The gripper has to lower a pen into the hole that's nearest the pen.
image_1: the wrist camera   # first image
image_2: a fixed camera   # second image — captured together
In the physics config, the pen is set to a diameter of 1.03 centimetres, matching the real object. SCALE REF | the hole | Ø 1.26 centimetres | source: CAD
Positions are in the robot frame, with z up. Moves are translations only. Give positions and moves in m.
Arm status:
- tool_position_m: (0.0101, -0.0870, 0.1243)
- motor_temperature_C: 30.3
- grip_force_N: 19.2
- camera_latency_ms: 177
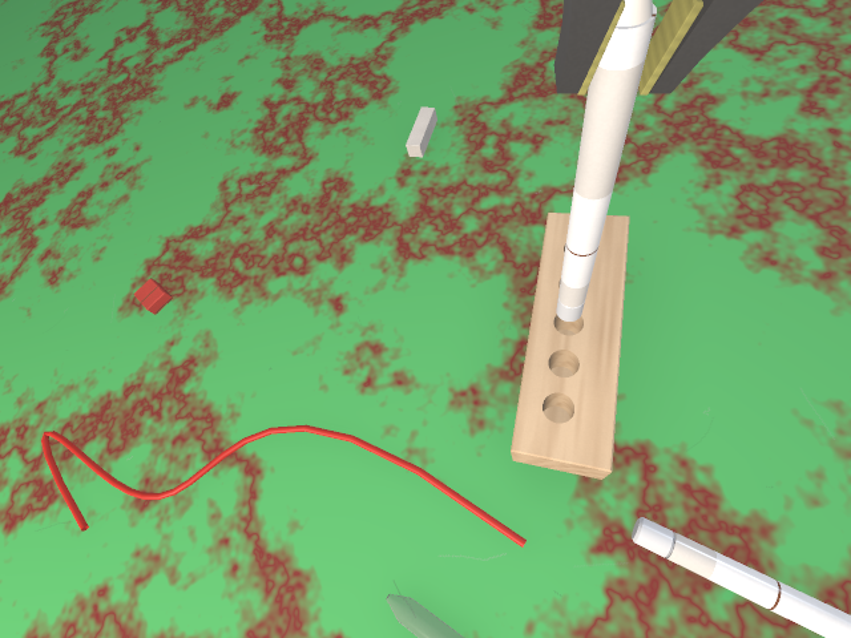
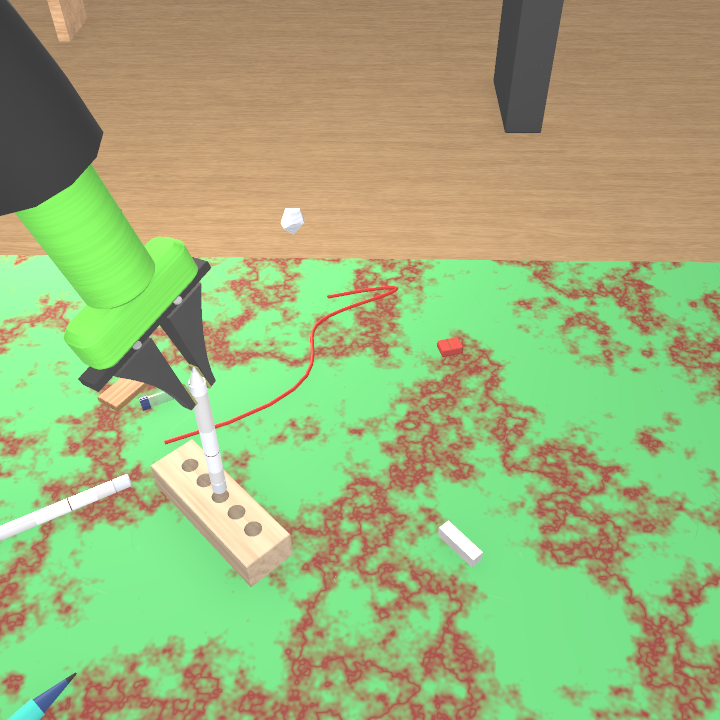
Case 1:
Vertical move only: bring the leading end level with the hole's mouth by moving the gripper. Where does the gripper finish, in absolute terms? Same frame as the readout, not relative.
(0.0101, -0.0870, 0.1154)
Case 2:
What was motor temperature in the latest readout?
30.3 C
